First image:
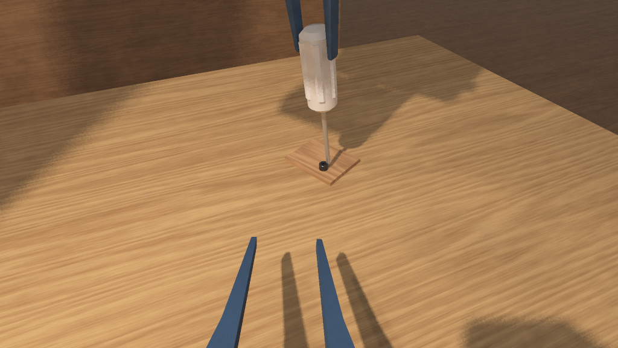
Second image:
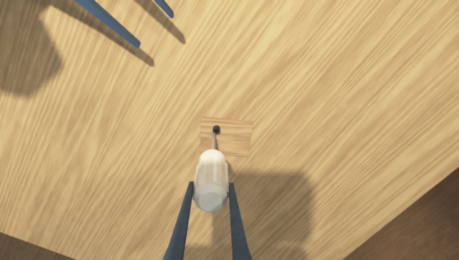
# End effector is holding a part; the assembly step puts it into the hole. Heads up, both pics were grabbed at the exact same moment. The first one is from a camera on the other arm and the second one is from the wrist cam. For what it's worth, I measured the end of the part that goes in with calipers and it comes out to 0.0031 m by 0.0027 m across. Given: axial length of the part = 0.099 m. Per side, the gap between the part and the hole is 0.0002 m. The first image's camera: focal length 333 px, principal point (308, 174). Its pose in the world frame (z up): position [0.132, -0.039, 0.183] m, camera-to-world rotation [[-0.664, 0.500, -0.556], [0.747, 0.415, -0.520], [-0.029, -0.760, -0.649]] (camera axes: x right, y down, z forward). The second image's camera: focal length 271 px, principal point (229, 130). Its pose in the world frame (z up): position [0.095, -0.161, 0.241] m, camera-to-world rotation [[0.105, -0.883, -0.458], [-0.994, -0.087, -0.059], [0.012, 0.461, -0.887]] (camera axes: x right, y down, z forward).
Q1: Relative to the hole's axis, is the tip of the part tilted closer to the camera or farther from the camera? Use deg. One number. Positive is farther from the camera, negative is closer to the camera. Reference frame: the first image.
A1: 4.2
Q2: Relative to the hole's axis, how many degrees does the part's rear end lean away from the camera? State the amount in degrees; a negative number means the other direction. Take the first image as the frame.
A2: -4.2
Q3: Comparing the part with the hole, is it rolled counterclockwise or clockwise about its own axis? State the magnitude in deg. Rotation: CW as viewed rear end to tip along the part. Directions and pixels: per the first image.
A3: Can't tell exactly from this view: probably between 22.0 deg clockwise and 48.0 deg counterclockwise. A closer look or another angle would help.
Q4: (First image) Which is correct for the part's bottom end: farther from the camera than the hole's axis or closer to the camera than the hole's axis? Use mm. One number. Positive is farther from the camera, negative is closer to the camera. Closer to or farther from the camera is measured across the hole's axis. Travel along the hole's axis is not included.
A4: 1
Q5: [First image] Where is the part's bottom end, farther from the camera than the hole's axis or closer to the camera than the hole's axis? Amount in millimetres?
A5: Farther, 1 mm
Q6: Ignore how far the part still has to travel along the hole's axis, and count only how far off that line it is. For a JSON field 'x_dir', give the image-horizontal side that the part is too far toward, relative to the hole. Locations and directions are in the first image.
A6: right
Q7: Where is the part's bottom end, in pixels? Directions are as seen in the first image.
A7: (328, 162)
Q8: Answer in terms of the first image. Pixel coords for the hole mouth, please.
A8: (323, 163)
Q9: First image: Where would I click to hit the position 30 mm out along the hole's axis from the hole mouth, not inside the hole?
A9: (323, 129)
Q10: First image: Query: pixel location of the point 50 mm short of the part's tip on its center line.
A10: (322, 105)
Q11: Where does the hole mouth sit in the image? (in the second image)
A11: (216, 131)
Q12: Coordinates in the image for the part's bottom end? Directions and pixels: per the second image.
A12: (213, 133)
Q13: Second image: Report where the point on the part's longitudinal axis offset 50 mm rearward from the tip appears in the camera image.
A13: (212, 160)
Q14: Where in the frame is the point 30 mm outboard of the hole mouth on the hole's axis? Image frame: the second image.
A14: (215, 148)
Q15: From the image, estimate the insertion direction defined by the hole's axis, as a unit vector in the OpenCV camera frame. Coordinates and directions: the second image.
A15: [-0.01, -0.46, 0.89]
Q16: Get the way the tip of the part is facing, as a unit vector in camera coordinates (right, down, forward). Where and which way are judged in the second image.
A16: [-0.04, -0.36, 0.93]
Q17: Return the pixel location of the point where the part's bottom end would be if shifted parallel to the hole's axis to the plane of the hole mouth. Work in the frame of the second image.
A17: (213, 133)
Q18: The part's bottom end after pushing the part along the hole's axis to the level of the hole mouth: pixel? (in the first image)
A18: (328, 162)
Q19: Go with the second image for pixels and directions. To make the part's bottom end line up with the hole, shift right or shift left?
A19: Right
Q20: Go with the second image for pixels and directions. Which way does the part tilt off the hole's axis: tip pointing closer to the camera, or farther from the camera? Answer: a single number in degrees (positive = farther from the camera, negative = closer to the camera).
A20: 6.2
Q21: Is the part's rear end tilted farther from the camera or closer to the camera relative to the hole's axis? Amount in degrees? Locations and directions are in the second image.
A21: Closer, 6.2 deg
